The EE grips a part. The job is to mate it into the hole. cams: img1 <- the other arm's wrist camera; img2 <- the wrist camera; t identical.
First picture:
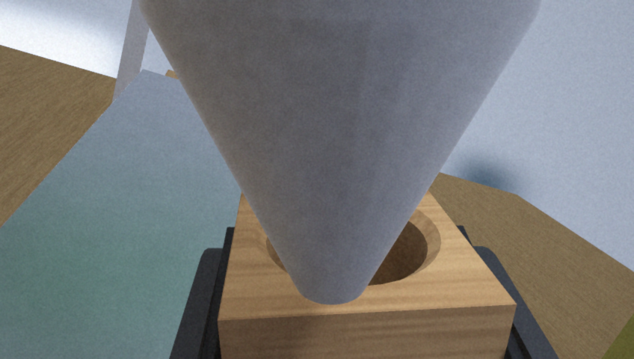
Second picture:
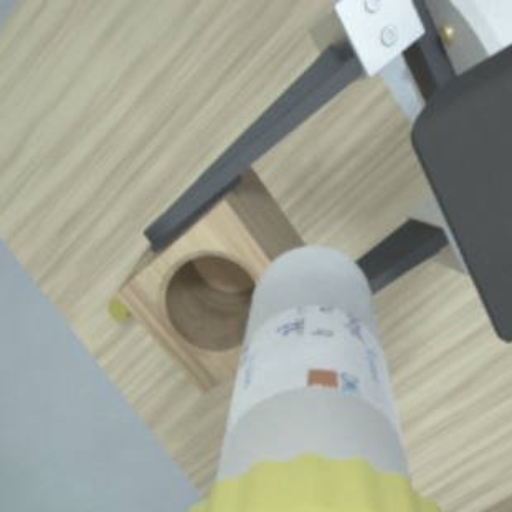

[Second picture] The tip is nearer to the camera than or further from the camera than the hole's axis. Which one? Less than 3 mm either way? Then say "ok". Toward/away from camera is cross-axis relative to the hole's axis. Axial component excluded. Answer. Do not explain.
nearer

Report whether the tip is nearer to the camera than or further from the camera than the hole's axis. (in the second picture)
nearer
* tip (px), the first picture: (330, 281)
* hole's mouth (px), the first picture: (346, 229)
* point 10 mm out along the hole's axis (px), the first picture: (348, 177)
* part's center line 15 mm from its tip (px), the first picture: (333, 136)
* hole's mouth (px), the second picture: (212, 308)
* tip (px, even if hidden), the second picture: (311, 274)
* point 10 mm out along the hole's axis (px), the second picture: (208, 320)
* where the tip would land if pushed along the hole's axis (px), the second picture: (311, 261)
